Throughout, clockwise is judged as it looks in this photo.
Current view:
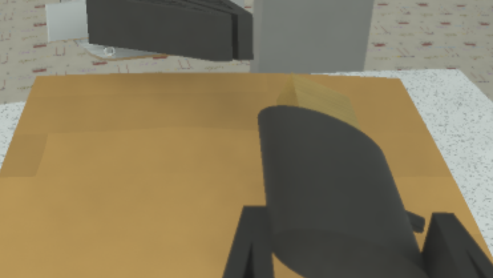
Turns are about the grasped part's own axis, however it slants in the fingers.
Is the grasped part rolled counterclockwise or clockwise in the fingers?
Clockwise
